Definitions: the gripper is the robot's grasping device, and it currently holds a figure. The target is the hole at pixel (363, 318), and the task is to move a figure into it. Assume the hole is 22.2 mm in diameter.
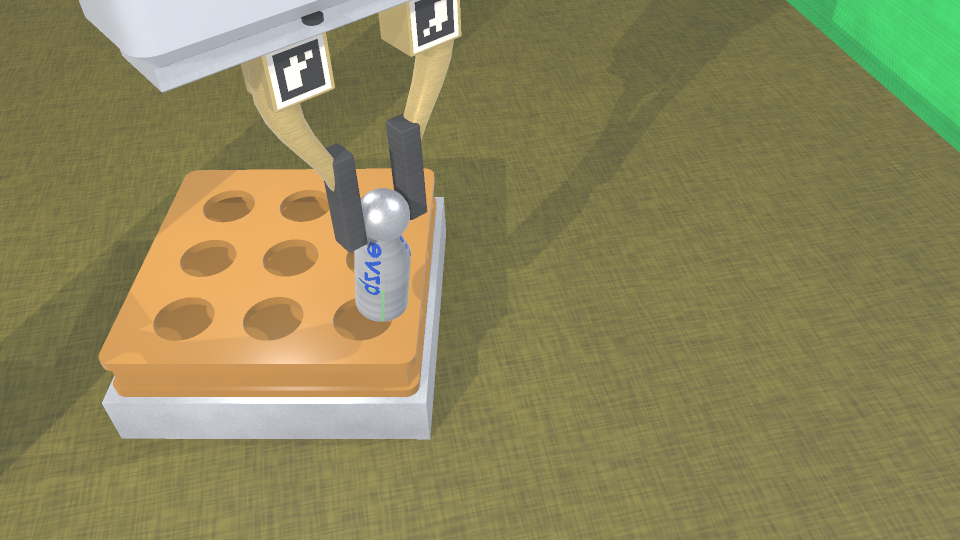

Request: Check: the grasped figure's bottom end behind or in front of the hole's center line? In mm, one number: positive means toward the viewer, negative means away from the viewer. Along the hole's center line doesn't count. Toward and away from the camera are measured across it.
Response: 11
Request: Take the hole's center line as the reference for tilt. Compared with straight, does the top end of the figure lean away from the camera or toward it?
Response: toward
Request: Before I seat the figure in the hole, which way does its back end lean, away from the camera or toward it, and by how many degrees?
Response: Toward the camera, by 10 degrees.
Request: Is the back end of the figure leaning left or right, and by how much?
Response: Right, 5°
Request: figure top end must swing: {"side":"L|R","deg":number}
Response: {"side":"L","deg":5}
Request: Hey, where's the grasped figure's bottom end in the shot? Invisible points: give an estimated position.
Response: [381, 301]
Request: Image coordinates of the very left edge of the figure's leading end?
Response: [357, 303]
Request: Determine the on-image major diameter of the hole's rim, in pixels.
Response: 60 px
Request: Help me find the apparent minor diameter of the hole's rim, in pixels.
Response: 43 px
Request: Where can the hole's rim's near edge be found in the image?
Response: [366, 339]
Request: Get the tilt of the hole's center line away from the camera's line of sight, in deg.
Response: 44°
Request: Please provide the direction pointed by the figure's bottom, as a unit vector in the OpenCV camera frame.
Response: [-0.11, 0.62, 0.78]
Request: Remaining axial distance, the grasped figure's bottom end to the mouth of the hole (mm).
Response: 18 mm
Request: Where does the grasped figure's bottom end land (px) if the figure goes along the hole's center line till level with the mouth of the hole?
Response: [387, 336]
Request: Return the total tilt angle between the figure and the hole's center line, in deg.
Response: 11°
